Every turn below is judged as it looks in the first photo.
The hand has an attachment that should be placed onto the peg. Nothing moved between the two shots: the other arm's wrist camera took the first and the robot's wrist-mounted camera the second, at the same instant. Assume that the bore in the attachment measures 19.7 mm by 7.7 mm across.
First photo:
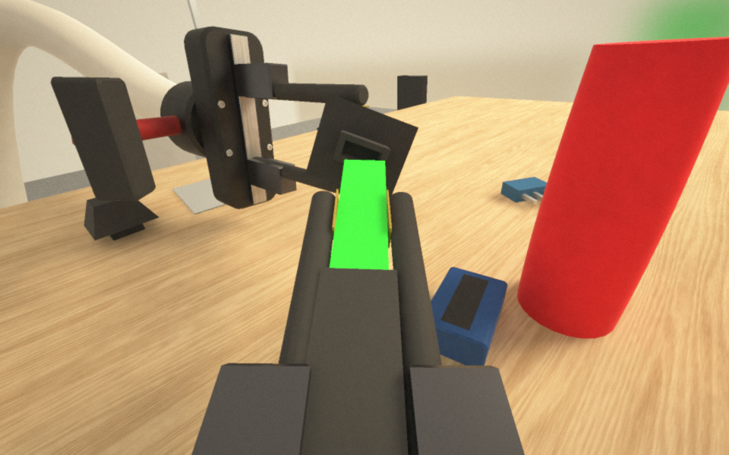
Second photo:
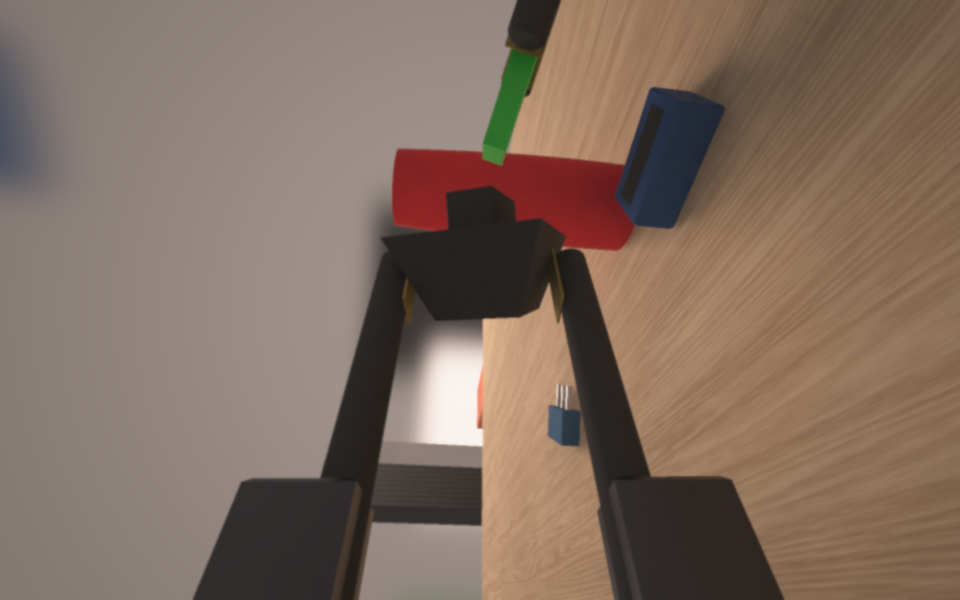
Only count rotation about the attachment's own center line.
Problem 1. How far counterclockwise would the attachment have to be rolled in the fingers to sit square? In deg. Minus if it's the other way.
18
